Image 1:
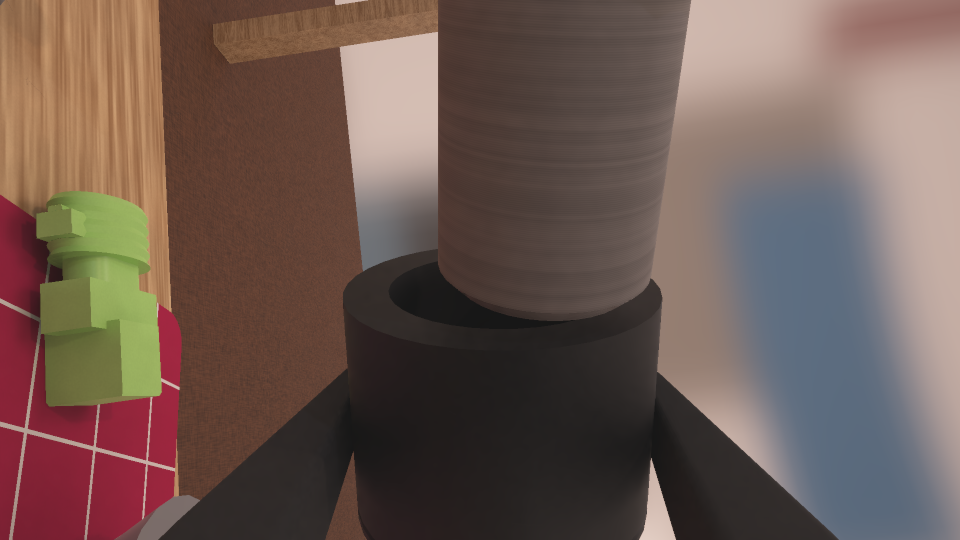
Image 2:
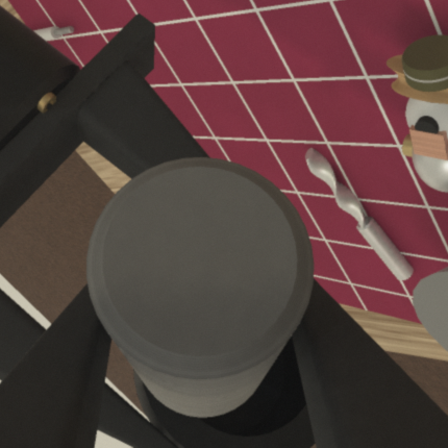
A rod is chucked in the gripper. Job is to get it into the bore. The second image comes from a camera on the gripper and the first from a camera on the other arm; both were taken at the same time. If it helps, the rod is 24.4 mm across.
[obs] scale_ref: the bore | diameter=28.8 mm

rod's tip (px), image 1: (542, 277)
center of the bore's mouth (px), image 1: (501, 286)
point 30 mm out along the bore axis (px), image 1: (500, 41)
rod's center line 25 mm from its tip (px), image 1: (558, 56)
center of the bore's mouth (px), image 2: (244, 355)
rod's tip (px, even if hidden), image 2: (201, 348)
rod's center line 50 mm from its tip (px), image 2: (199, 286)
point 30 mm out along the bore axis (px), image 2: (280, 339)
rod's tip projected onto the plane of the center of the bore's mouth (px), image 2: (199, 350)
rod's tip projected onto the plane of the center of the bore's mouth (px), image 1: (541, 306)
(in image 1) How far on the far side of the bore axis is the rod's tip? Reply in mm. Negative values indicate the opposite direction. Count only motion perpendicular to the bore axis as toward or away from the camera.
-7.2
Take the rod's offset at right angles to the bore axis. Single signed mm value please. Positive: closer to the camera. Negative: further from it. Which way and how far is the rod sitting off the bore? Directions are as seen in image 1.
7.2
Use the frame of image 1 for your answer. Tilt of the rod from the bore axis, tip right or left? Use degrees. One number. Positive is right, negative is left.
-3
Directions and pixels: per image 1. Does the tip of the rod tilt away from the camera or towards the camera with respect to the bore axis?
away
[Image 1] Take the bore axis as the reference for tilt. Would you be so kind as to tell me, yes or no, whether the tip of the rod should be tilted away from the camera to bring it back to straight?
No
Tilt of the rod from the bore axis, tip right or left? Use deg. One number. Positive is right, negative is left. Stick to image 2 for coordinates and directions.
7
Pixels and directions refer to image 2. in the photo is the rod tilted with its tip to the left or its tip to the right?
right
